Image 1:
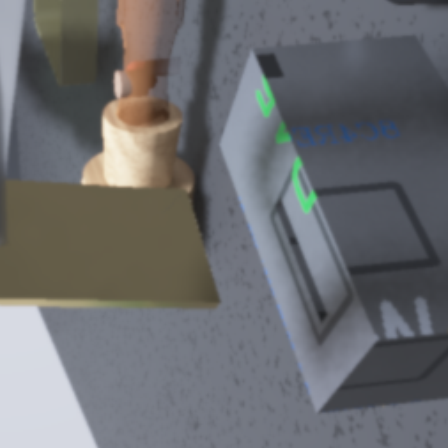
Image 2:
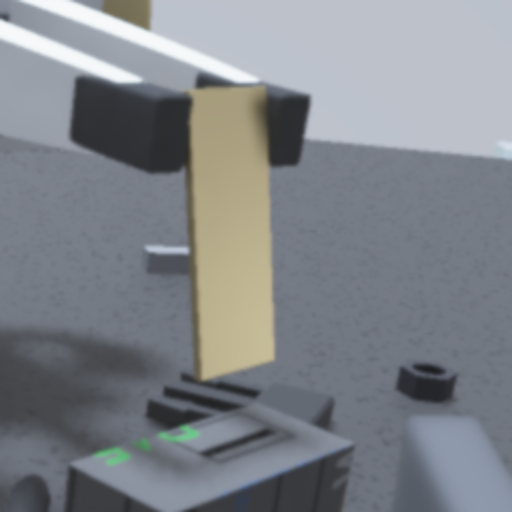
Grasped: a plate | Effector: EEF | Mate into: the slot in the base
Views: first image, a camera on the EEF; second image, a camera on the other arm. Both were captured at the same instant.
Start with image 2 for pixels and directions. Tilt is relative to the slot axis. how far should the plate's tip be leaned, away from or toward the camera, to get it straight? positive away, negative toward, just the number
+8°
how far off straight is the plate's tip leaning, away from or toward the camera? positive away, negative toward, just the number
-8°
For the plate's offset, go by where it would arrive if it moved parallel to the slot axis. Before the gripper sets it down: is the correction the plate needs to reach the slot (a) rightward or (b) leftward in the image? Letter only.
a
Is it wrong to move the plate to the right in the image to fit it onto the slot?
No
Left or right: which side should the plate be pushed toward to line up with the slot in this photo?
right
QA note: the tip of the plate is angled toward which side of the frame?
Right
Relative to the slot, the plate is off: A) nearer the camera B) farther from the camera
A
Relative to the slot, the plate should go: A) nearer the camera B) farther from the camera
B
